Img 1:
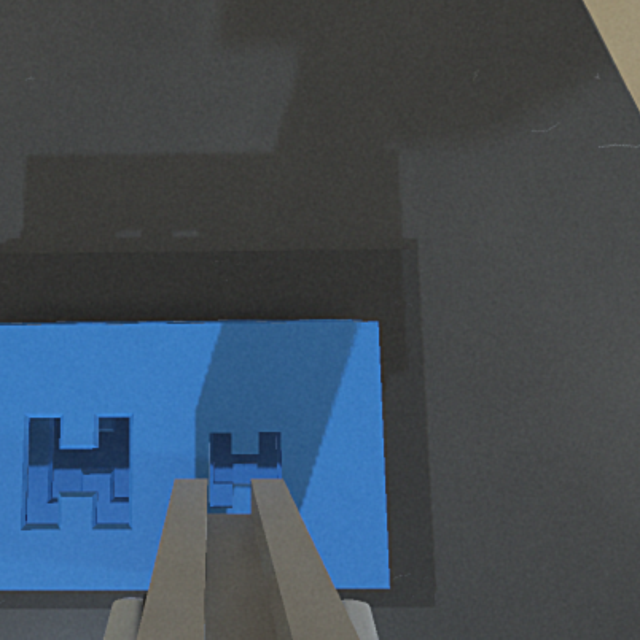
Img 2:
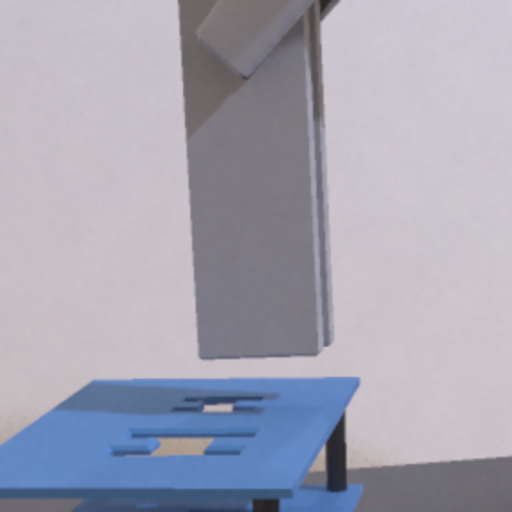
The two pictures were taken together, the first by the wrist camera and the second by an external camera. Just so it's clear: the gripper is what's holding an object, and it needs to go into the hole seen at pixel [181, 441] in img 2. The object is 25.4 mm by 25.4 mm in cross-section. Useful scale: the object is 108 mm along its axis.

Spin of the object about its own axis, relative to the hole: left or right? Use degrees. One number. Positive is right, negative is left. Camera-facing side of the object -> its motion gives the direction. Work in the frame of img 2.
-1

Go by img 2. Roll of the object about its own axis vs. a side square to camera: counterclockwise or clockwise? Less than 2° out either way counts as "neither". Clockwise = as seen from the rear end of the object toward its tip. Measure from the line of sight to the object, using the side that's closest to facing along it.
Clockwise

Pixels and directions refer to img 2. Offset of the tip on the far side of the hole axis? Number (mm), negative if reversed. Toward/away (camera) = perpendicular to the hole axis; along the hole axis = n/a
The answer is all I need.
35

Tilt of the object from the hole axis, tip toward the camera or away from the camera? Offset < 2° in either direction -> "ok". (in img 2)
Toward

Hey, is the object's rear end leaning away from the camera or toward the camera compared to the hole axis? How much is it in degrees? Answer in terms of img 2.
Away, 3°

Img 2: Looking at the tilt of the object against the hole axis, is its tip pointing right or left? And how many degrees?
Right, 1°
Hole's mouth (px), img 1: x=77, y=470
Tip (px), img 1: x=228, y=536
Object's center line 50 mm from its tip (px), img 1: x=235, y=619
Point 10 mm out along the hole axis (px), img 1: x=68, y=480
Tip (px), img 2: x=268, y=351
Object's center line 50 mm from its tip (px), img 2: x=256, y=113
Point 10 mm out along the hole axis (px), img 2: x=179, y=391
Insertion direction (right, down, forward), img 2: [0.04, 0.97, 0.23]
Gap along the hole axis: 12 mm
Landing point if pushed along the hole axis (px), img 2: x=270, y=406
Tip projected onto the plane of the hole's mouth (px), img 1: x=229, y=521
